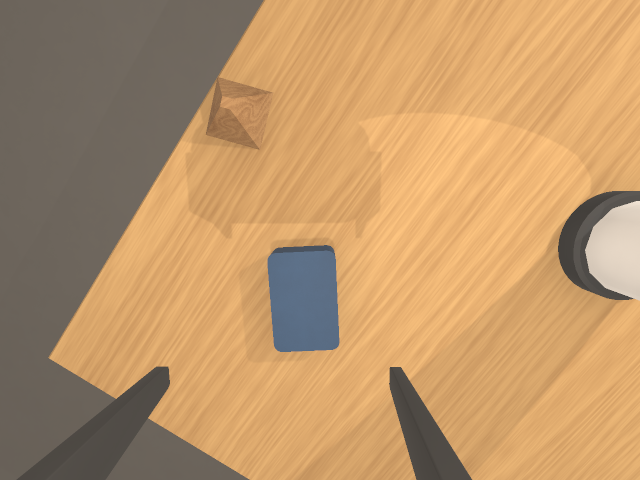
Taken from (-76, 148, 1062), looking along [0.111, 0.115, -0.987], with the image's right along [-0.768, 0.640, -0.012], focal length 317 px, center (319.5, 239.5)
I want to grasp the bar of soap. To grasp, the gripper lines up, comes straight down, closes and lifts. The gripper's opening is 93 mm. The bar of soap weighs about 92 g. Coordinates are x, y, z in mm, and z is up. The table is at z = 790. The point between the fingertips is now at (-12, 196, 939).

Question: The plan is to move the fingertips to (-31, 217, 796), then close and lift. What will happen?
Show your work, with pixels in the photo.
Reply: Open fingertips: (281, 284) and (388, 284)
Their height above the table: 6 mm
Way in: a finger hits the bar of soap at (274, 296).
Answer: A finger hits the bar of soap on the way in.

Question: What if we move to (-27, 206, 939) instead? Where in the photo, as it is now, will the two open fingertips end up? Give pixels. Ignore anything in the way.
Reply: (210, 371) and (431, 371)
